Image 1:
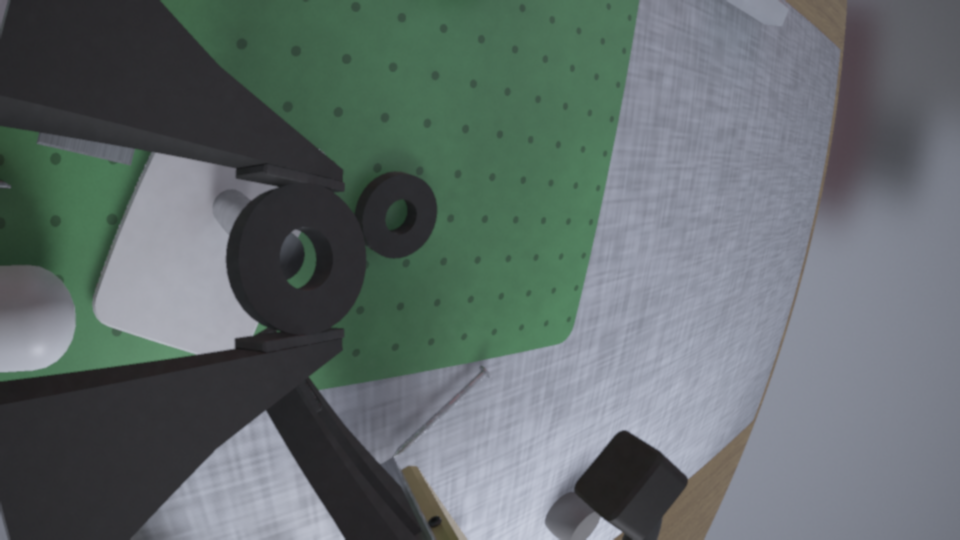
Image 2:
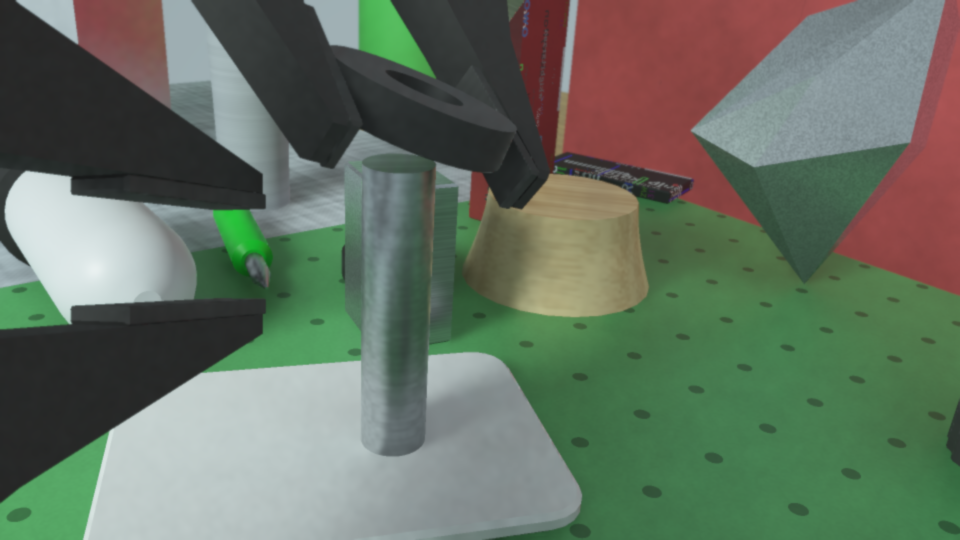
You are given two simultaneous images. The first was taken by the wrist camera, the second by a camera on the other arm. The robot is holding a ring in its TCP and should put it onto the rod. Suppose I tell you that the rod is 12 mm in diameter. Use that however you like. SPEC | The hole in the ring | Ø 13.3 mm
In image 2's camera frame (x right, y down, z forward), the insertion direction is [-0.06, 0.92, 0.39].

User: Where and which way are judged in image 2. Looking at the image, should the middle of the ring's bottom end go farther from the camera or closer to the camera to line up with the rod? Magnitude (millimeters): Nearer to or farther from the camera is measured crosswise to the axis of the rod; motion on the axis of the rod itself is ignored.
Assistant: Closer, 0.4 mm
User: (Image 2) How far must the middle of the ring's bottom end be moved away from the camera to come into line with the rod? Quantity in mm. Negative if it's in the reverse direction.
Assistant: -0.4
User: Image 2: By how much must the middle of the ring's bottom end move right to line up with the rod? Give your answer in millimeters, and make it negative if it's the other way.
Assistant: -1.2
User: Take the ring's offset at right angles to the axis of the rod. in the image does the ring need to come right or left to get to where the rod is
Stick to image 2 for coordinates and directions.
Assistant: left
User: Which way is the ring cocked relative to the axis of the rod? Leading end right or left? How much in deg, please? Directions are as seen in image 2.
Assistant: Left, 20°
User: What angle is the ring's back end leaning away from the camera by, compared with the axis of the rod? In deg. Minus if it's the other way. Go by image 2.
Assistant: 1
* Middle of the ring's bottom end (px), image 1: [290, 259]
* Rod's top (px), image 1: [280, 257]
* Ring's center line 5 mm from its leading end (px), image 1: [302, 258]
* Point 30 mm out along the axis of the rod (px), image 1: [333, 305]
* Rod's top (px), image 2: [399, 163]
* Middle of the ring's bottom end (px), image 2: [407, 128]
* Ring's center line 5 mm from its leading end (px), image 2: [419, 99]
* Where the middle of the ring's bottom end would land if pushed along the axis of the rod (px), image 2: [407, 162]
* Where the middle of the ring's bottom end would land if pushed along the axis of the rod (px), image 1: [282, 251]
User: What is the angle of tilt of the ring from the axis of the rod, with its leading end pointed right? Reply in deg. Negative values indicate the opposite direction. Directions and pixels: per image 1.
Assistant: -14
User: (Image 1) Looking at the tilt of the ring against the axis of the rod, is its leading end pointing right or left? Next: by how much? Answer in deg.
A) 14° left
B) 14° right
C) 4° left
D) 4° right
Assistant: A
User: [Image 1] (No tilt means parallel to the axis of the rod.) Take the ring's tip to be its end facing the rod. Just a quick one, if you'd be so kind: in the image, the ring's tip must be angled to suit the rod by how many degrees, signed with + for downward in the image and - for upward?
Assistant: -15°
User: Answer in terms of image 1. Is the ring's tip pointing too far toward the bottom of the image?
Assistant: Yes
